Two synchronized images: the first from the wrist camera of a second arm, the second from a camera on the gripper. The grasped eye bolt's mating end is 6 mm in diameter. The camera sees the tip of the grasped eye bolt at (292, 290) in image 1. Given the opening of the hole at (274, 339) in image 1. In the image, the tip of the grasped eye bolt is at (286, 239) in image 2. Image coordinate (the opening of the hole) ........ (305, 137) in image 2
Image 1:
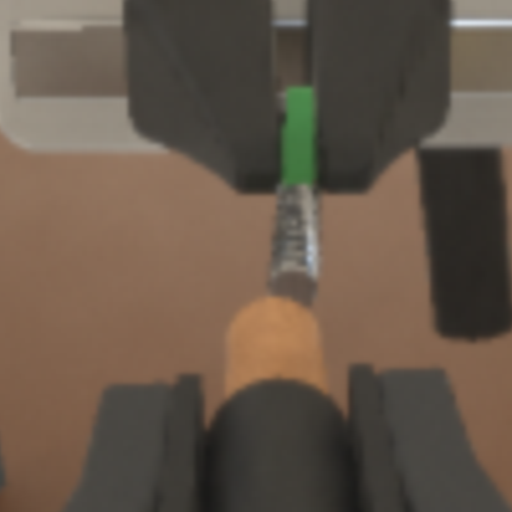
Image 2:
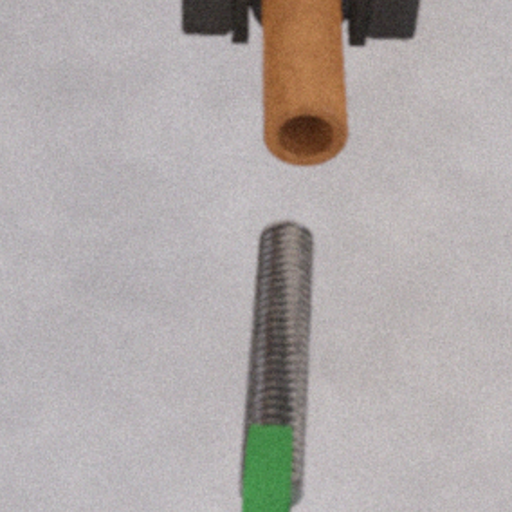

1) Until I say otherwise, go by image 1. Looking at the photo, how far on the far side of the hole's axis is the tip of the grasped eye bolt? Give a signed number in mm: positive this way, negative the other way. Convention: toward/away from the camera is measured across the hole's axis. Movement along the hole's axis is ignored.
0
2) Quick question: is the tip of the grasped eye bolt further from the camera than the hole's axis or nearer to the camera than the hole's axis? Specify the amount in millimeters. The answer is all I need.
0 mm
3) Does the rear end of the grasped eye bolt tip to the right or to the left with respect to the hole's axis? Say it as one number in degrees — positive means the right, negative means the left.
4
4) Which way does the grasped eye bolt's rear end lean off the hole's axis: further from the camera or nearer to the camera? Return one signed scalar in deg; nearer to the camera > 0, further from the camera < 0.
4
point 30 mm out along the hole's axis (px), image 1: (269, 249)
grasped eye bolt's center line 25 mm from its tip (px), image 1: (297, 213)
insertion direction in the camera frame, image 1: [0.08, 0.32, -0.95]
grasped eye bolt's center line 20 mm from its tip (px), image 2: (277, 383)
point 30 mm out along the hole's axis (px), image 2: (313, 348)
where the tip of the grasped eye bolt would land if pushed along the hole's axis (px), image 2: (284, 138)
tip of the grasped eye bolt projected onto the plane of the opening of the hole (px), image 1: (296, 339)
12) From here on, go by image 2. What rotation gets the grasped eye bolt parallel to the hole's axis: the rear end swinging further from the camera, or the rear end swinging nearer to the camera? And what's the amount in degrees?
4° further
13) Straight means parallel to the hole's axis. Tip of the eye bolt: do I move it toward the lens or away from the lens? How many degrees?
Toward the lens, 4°
